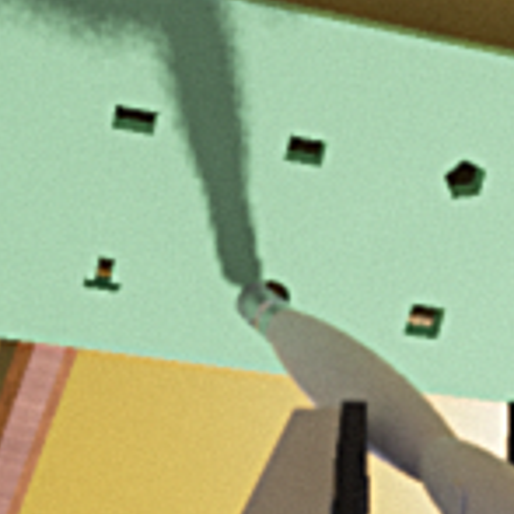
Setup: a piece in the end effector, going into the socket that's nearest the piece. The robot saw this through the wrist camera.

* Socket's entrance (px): (269, 298)
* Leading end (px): (254, 301)
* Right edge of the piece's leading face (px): (272, 297)
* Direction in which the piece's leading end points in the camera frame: [-0.44, -0.14, 0.89]
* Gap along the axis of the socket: 3.2 mm
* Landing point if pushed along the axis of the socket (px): (252, 289)

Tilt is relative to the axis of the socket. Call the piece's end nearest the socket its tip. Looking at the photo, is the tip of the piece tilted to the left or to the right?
To the left.

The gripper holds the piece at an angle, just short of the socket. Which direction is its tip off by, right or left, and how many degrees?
Left, 16 degrees

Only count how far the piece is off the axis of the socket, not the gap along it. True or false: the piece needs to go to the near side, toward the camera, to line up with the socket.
False

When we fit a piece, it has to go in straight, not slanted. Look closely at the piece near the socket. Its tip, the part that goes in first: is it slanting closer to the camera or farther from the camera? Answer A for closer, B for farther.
B

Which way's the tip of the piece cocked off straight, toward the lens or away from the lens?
Away

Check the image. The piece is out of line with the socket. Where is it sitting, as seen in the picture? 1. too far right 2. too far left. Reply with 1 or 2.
2
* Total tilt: 19°
